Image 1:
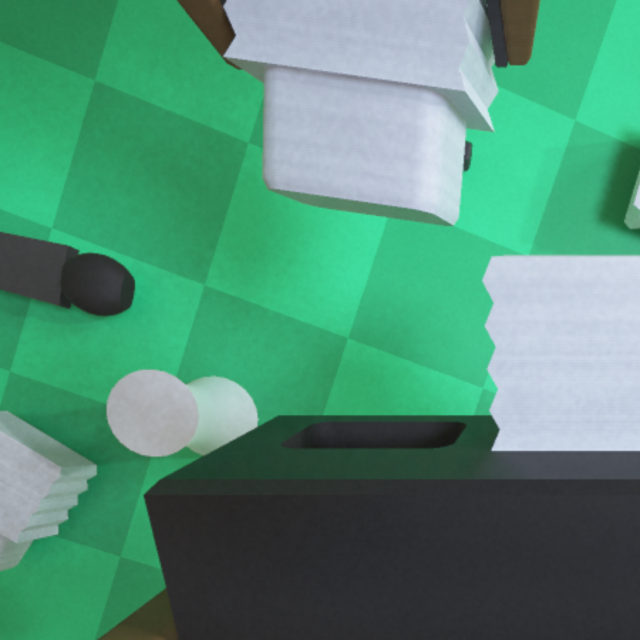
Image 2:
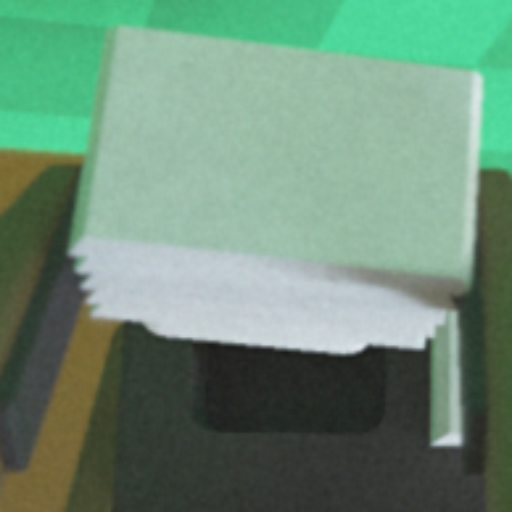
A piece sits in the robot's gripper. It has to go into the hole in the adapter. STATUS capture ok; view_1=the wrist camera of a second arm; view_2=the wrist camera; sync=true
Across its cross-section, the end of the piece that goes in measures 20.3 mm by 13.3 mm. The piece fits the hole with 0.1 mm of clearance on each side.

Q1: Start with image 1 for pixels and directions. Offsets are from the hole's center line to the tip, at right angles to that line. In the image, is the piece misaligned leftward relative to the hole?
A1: No

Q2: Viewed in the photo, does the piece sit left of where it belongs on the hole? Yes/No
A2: No

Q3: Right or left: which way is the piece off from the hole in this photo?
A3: It's off to the right.

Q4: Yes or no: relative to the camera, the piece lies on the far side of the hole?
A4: Yes

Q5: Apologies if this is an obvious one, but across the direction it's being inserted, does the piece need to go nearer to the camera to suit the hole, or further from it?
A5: nearer

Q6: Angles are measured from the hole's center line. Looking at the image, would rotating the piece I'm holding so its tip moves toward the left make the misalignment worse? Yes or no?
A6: Yes

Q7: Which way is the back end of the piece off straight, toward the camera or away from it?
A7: Away from the camera, by 3°.

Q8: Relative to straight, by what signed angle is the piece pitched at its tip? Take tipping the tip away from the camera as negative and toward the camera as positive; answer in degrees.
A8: +3°

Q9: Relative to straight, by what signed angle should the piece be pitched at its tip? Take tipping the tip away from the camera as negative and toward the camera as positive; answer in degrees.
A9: -3°
